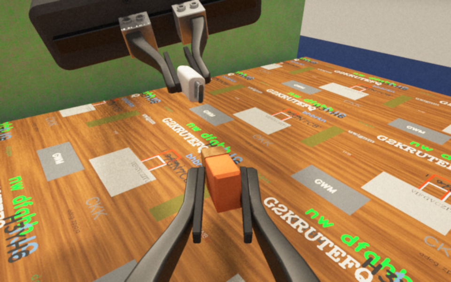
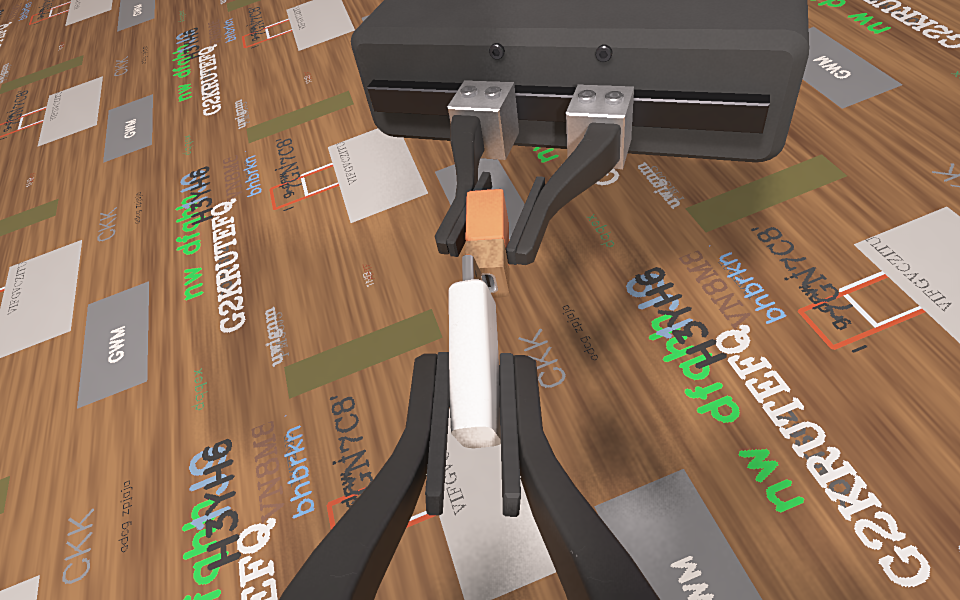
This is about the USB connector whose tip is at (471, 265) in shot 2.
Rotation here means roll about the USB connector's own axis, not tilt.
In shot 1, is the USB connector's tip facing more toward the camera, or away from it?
Toward
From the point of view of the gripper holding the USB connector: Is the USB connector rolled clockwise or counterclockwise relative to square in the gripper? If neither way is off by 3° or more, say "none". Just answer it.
Counterclockwise
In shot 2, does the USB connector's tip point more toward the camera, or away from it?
Away
